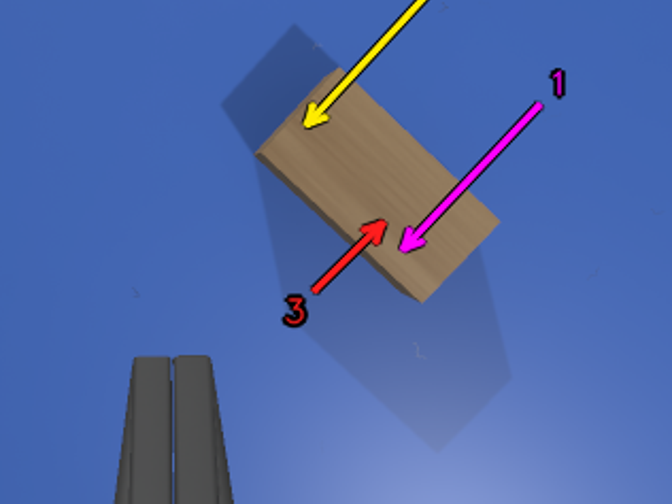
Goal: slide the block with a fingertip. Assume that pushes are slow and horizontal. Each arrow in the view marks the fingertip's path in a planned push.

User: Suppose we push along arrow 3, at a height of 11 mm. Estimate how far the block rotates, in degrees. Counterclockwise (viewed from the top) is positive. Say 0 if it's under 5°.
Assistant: 23
